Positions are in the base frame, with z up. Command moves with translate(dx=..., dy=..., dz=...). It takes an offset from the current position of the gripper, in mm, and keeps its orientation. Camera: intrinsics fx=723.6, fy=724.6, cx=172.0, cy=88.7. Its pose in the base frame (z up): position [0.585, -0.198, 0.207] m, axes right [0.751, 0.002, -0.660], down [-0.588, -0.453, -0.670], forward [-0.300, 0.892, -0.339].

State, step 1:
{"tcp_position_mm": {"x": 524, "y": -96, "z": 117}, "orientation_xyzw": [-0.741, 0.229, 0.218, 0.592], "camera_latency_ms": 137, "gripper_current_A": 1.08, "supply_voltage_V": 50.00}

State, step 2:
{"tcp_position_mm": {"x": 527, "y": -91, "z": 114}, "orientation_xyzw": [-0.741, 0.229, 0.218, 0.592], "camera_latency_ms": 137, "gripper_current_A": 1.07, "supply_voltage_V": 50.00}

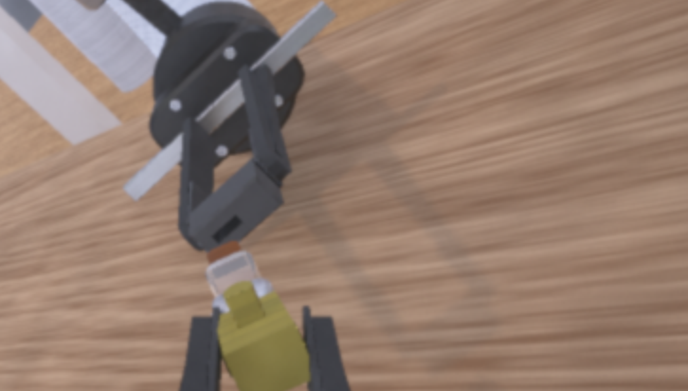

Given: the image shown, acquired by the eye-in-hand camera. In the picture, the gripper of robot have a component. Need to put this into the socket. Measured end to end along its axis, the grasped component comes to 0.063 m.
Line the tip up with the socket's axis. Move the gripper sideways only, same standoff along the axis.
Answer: translate(dx=1, dy=0, dz=-1)

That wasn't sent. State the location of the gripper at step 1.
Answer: {"x": 524, "y": -96, "z": 117}
